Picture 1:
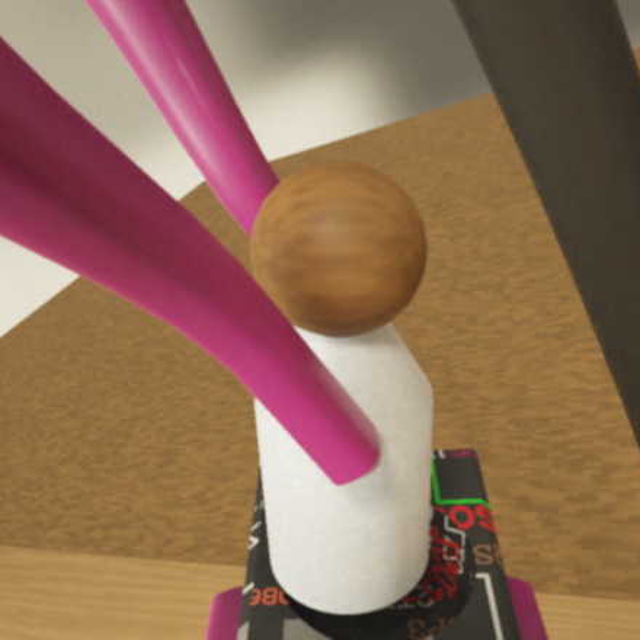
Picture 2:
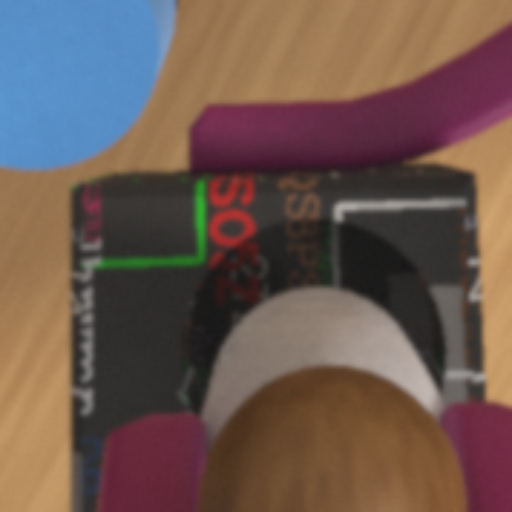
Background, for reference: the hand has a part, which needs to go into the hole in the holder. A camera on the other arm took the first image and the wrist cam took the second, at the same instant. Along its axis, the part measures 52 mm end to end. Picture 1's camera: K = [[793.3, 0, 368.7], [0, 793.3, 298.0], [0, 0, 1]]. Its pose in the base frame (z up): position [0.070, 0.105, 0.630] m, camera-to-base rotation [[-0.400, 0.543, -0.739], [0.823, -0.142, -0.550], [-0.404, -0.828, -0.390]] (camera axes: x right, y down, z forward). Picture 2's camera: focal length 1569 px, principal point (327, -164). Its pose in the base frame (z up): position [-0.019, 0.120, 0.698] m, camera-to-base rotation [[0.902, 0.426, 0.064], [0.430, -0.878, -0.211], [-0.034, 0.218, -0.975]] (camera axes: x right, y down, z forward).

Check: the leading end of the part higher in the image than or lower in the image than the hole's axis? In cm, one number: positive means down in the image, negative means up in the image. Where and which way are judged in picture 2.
0.36
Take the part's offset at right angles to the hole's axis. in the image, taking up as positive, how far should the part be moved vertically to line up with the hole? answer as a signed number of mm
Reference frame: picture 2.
+3.6 mm
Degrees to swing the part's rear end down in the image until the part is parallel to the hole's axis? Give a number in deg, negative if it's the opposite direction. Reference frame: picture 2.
0
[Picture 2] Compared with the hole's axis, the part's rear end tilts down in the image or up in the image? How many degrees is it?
0 degrees
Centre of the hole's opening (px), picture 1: (377, 562)
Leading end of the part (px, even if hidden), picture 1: (349, 551)
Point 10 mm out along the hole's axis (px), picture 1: (377, 505)
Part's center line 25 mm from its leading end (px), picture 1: (344, 394)
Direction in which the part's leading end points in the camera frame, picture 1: [0.01, 0.88, 0.48]
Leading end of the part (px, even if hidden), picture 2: (317, 397)
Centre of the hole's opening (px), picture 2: (313, 354)
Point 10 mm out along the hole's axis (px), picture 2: (315, 370)
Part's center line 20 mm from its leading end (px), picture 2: (322, 438)
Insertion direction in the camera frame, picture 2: [-0.03, 0.18, 0.98]
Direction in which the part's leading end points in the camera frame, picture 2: [-0.03, 0.18, 0.98]
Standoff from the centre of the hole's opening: 0.24 cm
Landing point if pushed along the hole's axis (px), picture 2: (316, 393)
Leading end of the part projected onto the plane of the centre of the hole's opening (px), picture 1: (350, 564)
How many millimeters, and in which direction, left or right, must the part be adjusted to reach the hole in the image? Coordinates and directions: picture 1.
3.6 mm, right
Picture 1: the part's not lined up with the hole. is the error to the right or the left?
to the left
